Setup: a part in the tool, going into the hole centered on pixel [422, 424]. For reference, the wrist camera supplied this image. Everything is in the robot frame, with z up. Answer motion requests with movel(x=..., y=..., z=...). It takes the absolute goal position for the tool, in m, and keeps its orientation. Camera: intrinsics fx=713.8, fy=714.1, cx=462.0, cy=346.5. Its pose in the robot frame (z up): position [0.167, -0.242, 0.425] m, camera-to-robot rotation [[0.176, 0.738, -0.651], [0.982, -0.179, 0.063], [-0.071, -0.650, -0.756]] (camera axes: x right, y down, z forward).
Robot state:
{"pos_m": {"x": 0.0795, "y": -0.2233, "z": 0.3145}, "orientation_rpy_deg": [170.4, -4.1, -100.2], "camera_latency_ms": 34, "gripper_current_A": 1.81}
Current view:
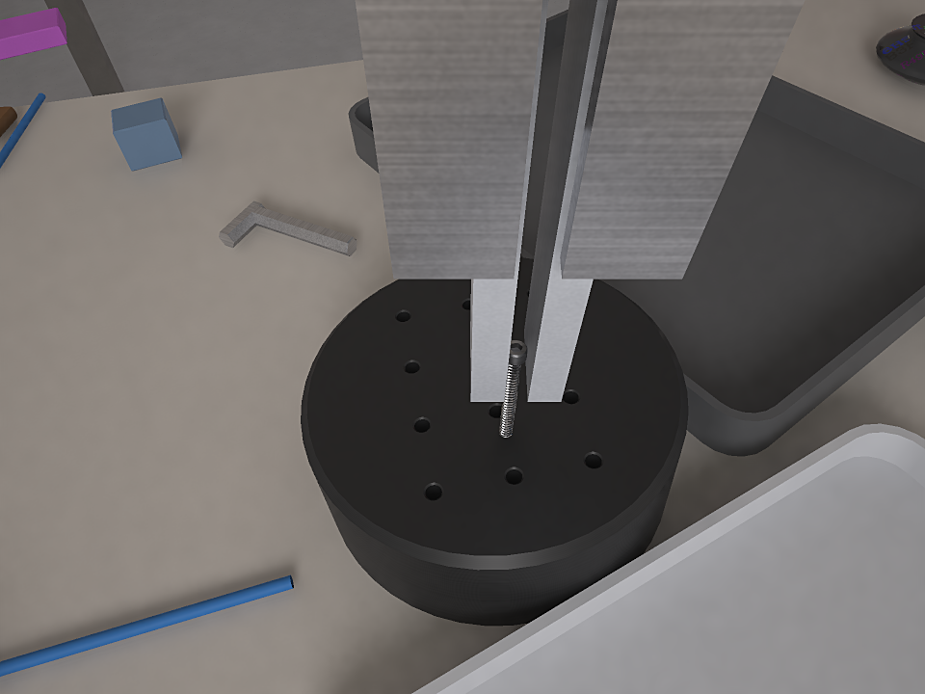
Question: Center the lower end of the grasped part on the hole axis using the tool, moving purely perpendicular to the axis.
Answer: movel(x=0.0730, y=-0.2411, z=0.3145)

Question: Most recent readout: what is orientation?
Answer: [170.4, -4.1, -100.2]

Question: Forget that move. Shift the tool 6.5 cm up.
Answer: movel(x=0.0795, y=-0.2233, z=0.3795)
